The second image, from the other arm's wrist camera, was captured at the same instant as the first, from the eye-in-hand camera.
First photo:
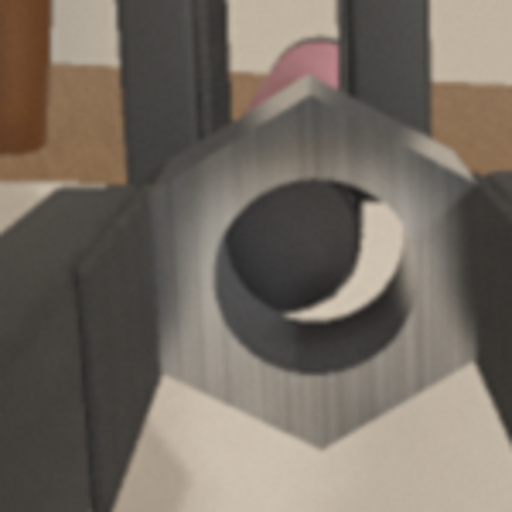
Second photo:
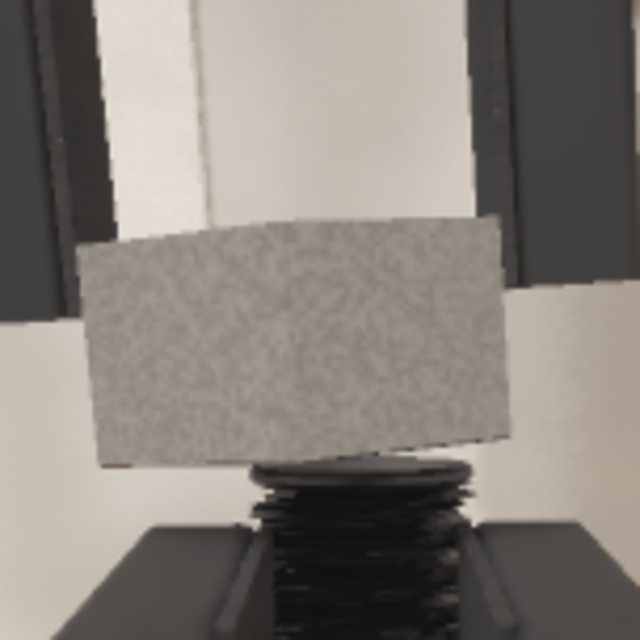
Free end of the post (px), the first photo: (278, 239)
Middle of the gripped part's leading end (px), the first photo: (314, 234)
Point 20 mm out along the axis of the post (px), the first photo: (264, 286)
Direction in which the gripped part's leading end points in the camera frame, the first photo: [-0.03, -0.20, 0.98]
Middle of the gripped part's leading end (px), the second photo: (309, 444)
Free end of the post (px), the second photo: (361, 463)
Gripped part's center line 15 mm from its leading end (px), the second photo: (297, 294)
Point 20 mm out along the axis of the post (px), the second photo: (359, 265)
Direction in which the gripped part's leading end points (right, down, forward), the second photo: [0.07, 0.99, 0.14]
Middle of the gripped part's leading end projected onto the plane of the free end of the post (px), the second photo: (310, 464)
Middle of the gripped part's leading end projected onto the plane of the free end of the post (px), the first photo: (315, 230)

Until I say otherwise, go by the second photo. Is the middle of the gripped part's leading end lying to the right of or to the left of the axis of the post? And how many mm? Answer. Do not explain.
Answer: 5.2 mm left

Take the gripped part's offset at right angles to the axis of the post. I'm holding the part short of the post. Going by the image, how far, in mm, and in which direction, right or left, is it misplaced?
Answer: 5.2 mm, left

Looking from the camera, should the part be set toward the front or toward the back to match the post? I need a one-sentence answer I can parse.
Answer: It should be set toward the back.

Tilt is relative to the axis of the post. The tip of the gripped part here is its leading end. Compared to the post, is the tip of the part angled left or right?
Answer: Right.

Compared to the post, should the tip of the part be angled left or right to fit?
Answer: Left.
